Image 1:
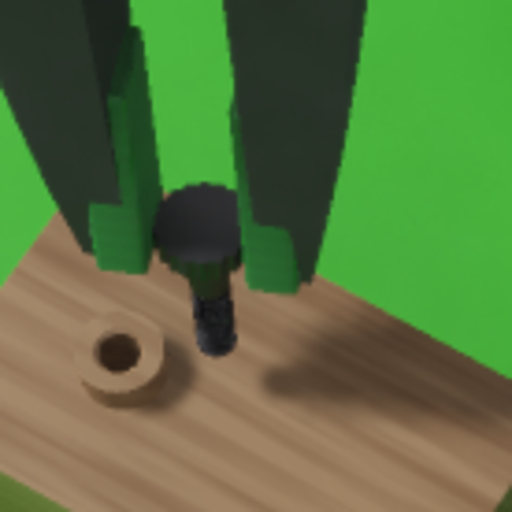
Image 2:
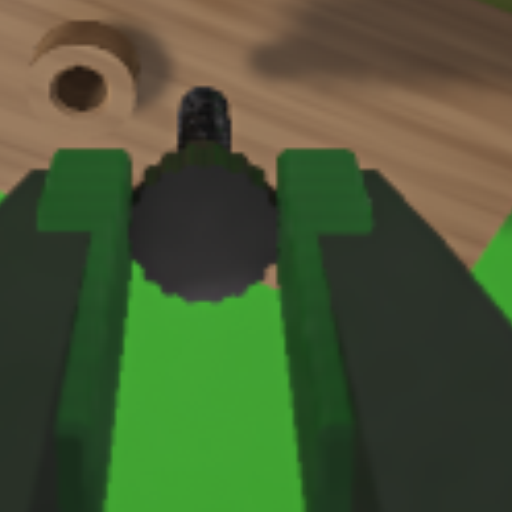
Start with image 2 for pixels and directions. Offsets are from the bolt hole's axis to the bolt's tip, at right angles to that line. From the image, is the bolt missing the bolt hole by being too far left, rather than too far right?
No
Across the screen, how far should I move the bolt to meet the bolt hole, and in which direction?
12.3 mm to the left
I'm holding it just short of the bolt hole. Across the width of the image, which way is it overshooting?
To the right.
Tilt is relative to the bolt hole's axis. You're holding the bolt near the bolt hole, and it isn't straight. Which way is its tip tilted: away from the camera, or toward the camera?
away
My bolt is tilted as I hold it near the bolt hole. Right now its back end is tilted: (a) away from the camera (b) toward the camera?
b
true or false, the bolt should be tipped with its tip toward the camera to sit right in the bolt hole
true
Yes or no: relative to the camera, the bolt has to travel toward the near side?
No
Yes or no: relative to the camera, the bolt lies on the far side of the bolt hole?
No
